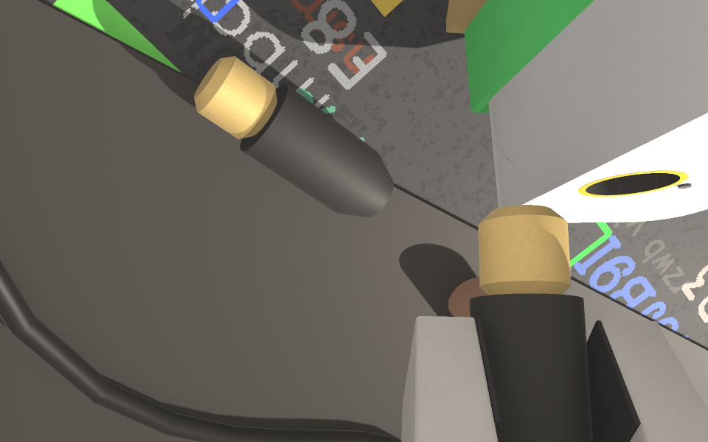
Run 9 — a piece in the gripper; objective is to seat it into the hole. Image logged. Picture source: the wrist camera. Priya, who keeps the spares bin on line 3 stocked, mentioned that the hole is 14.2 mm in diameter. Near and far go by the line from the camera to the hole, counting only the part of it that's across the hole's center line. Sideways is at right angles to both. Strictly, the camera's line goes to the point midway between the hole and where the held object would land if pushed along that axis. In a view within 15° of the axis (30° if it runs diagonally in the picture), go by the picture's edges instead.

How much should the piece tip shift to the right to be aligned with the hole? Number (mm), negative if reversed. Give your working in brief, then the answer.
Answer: Tip at (521, 212), hole at (631, 184)
Gap along the axis ≈ 3.9 mm
Pushed straight in, it lands at (519, 188)
Its miss has a component of 112.1 px to the left
Scale that way ≈ 6.54 px/mm
Offset = 112.1 / 6.54 = 17.1 mm
So: 17.1

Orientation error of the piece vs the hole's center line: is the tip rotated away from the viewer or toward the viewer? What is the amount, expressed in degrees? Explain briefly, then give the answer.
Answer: If it were straight, the piece would be seen about 79° from end-on
It's seen about 76° from end-on
Its tail end leans 79 - 76 = 3° toward the viewer, so its tip points away from the viewer
So: Away, 3°

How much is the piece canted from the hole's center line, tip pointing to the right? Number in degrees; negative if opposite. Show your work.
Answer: Tip at (521, 212)
30 mm back along its center line: (529, 406)
If it were straight, that would be at (541, 406)
The difference has a component of 10.6 px to the left
At about 6.87 px/mm, that's 10.6 / 6.87 = 1.5 mm
Its tail end leans asin(1.5 / 30) = 3° that way, so its tip points to the right
So: 3

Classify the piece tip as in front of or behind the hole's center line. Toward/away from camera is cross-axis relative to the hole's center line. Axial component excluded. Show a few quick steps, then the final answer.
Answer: Tip at (521, 212), hole at (631, 184)
Gap along the axis ≈ 3.9 mm
Pushed straight in, it lands at (519, 188)
Its miss has a component of 9.7 px toward the viewer
Scale that way ≈ 1.35 px/mm
Offset = 9.7 / 1.35 = 7.2 mm
So: In front
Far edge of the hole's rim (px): (629, 193)
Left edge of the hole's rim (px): (585, 190)
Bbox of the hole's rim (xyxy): [585, 172, 680, 195]
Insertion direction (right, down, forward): [-0.05, -0.98, 0.20]
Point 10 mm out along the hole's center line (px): (639, 245)
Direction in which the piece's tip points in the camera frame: [0.02, -0.97, 0.23]
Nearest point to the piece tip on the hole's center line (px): (634, 207)
